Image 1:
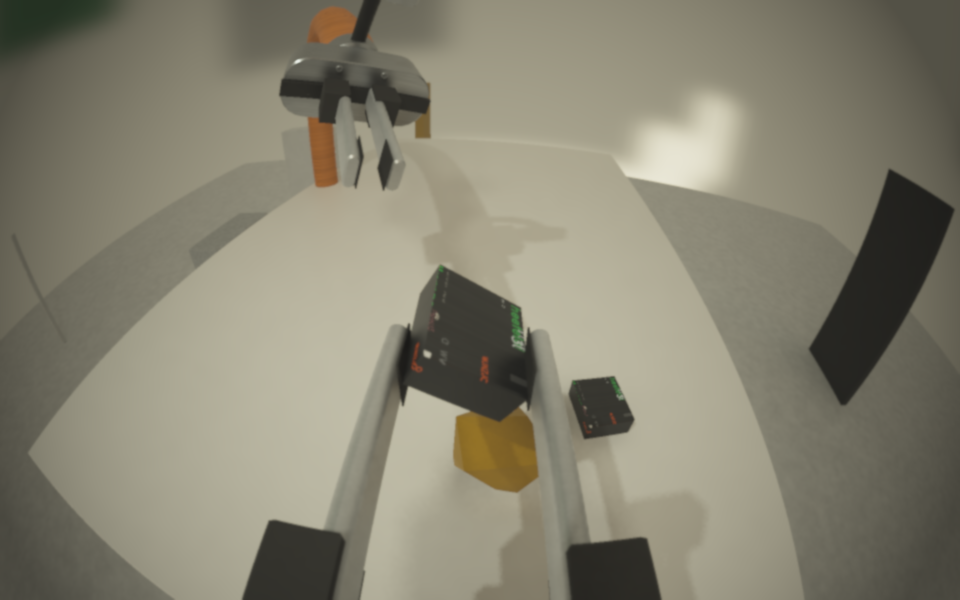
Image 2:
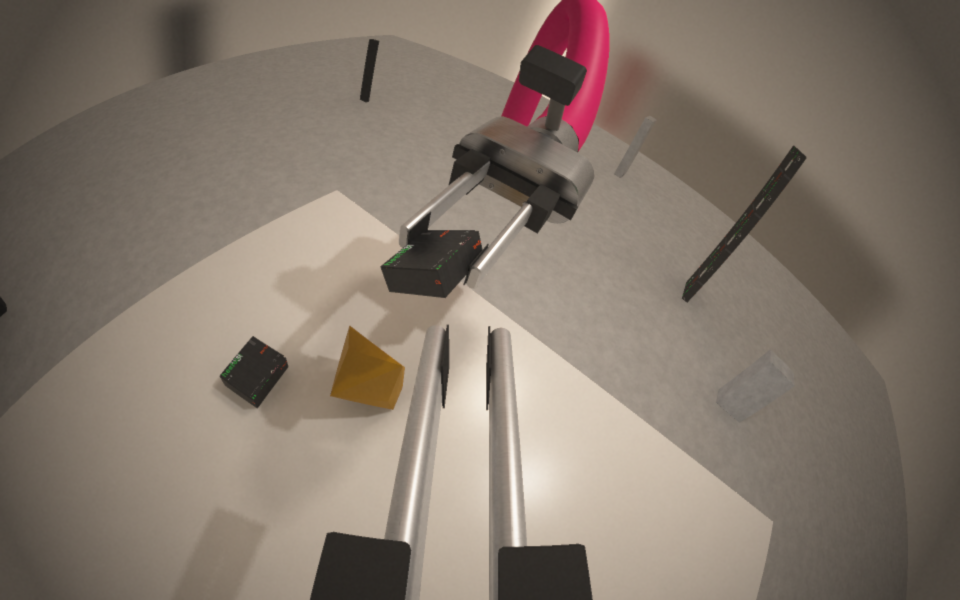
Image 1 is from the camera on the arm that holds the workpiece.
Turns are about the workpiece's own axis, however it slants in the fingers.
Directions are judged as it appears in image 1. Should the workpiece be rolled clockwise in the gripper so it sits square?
No
